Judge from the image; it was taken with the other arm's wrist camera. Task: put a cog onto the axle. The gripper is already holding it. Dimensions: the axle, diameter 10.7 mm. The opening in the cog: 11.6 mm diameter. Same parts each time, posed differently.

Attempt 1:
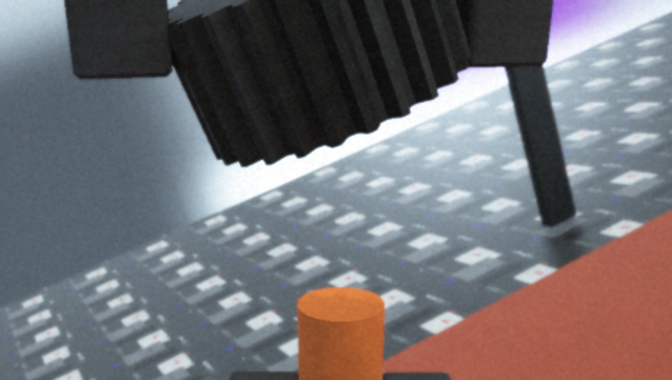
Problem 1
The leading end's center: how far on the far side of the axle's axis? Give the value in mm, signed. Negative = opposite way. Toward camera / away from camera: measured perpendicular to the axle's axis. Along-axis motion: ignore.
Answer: -0.3

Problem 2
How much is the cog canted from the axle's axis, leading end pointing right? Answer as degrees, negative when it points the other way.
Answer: 21

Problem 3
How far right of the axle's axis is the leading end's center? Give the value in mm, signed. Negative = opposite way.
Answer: -0.3

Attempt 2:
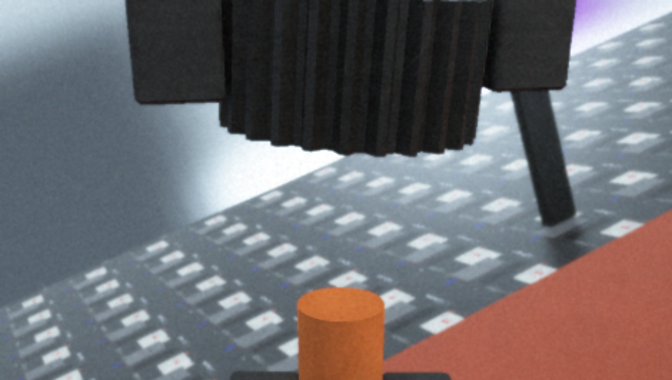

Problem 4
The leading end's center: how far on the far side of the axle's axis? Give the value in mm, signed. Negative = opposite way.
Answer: 4.3

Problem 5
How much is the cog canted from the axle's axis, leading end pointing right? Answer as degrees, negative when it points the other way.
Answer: -3

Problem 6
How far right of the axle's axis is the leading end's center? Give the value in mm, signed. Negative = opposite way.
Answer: 0.6

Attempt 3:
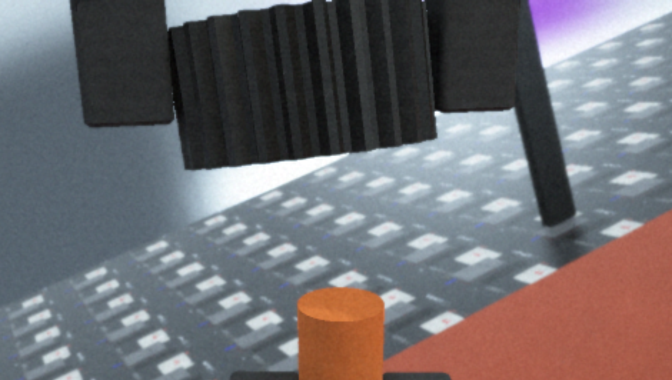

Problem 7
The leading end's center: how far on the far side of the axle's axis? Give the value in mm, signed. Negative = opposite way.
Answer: 4.2

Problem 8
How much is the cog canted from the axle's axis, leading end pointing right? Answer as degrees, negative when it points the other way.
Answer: 7

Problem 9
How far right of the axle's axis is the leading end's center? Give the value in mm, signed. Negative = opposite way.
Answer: -3.6

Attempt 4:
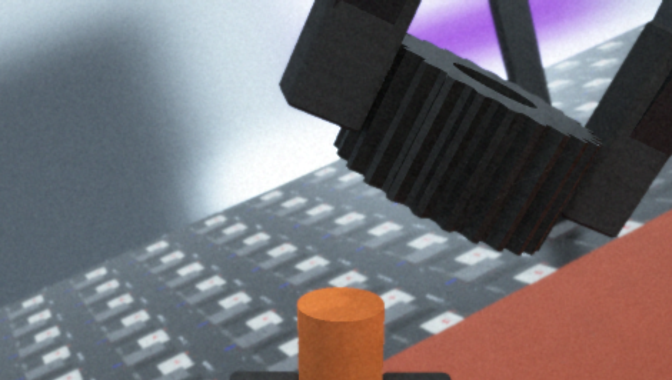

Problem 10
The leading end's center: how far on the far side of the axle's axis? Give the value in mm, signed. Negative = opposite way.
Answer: 12.0

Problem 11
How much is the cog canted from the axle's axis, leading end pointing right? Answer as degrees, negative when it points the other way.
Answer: -25

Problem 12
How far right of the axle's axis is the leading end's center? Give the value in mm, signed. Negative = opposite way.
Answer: 11.6

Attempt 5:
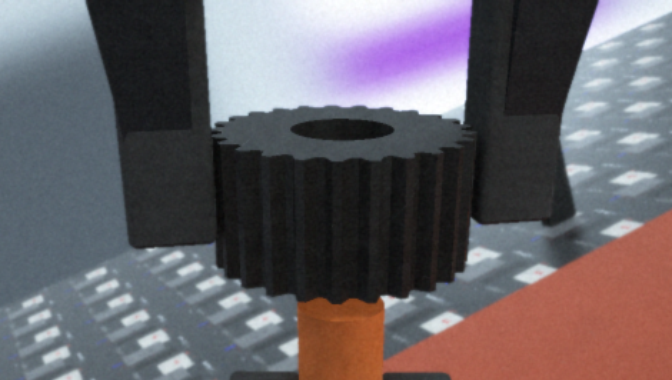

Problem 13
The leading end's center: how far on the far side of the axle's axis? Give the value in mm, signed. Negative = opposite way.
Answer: 0.0

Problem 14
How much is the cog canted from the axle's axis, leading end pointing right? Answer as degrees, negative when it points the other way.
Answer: 0

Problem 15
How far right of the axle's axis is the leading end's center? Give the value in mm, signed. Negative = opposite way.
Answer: 0.0

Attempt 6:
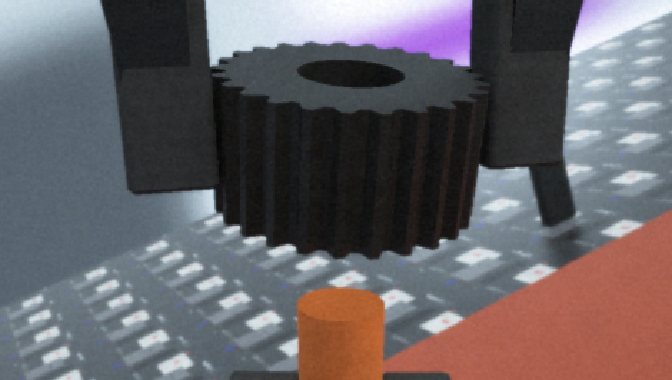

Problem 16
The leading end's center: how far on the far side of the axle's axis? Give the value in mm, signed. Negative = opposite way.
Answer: 0.3

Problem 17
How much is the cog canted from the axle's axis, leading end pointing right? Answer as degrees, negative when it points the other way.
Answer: -3

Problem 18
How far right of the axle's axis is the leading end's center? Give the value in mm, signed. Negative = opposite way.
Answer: 0.2
